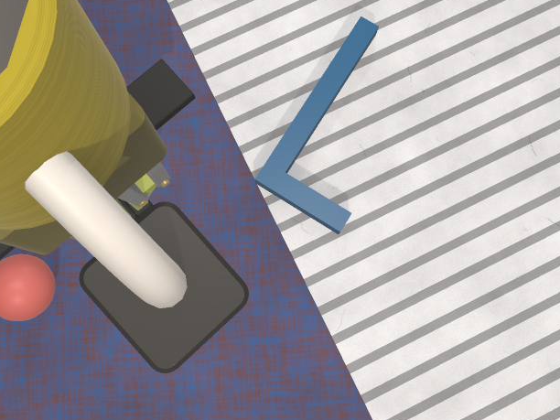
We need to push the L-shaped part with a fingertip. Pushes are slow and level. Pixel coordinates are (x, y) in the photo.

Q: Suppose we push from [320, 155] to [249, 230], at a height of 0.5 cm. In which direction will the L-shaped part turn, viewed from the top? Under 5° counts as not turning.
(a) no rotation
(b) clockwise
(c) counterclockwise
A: b
